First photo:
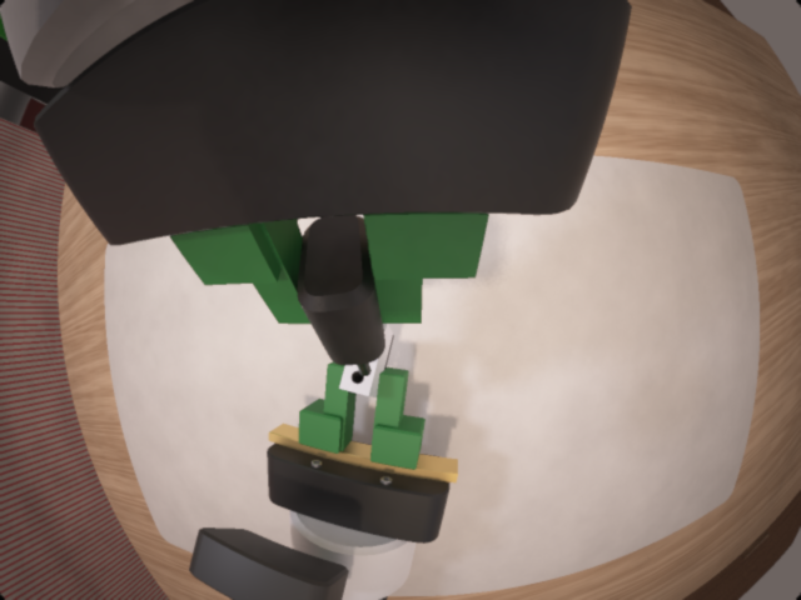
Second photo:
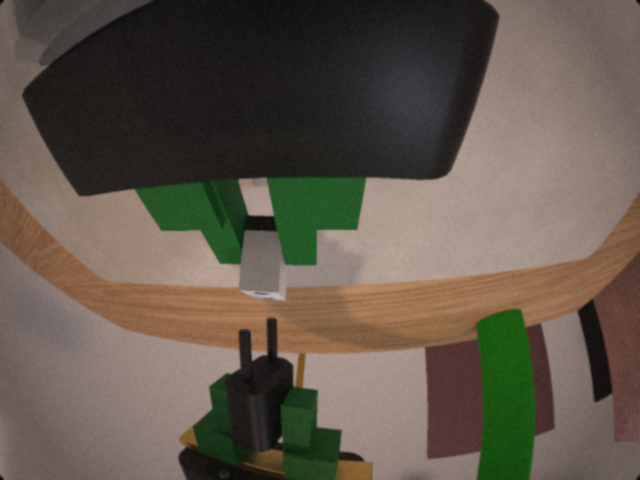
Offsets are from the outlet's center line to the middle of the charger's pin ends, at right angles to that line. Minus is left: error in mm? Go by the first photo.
2.3 mm
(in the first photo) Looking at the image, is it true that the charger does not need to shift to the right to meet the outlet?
Yes
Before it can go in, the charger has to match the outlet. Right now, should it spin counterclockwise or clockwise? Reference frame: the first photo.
clockwise
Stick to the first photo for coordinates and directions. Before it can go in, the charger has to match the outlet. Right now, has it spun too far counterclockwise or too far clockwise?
counterclockwise
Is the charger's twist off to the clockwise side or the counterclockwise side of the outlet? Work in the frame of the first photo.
counterclockwise
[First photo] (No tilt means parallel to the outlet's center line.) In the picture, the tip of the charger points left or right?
left
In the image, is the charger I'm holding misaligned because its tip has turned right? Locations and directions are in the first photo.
No
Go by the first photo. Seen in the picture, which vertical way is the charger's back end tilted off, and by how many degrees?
Up, 15°
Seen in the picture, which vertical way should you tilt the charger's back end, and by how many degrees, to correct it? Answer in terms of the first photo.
Down, 15°
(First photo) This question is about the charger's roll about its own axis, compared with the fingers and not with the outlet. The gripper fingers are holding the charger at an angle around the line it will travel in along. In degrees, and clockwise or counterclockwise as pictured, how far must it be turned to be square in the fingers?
9 degrees, clockwise
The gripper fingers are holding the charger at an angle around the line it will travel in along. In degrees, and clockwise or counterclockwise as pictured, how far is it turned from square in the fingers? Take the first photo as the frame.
9 degrees, counterclockwise
